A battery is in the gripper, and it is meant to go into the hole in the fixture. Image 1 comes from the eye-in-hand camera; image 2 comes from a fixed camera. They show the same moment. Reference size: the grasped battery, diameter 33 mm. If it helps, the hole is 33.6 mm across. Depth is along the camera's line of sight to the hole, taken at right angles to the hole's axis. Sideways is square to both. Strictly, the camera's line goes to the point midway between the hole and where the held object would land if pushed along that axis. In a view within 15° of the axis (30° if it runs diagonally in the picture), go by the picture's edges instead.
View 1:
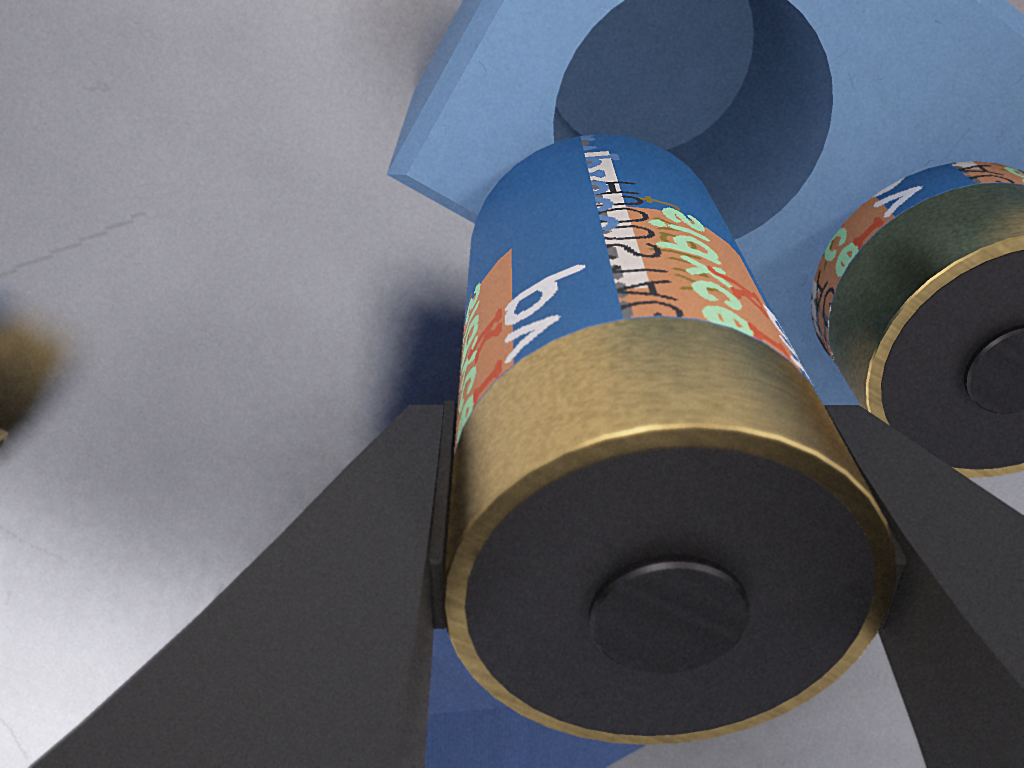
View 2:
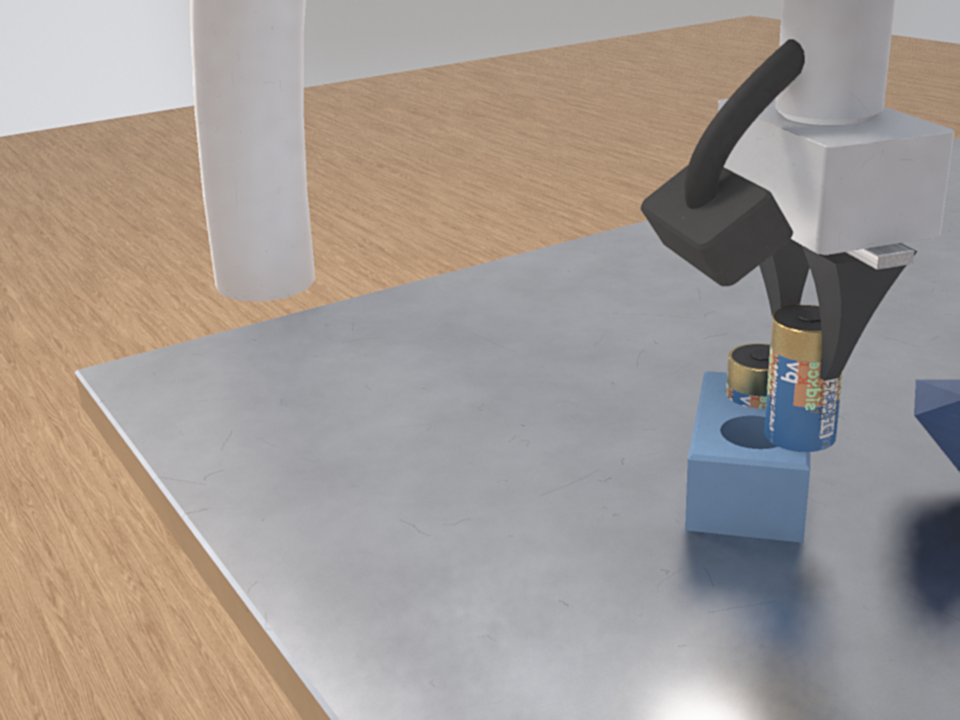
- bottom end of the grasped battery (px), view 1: (595, 257)
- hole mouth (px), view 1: (691, 124)
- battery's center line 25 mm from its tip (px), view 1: (615, 355)
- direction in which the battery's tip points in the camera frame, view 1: [0.00, -0.54, 0.84]
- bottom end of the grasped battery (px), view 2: (800, 435)
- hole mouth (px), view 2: (755, 431)
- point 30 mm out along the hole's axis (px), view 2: (759, 375)
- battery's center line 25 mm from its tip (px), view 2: (804, 388)
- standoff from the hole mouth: 0.2 mm
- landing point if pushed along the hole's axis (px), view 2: (800, 435)
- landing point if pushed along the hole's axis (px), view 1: (594, 257)
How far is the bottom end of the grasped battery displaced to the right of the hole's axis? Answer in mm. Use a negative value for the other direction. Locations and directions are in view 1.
-16.8
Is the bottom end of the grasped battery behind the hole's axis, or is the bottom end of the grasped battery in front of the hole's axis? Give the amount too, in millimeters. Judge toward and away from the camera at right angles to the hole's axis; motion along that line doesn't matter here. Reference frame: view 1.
11.9 mm behind
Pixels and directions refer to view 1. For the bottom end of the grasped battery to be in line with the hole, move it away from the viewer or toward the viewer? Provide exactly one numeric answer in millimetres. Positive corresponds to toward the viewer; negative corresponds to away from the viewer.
+11.9
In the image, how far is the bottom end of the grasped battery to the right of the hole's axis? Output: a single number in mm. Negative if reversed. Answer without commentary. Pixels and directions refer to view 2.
+20.5
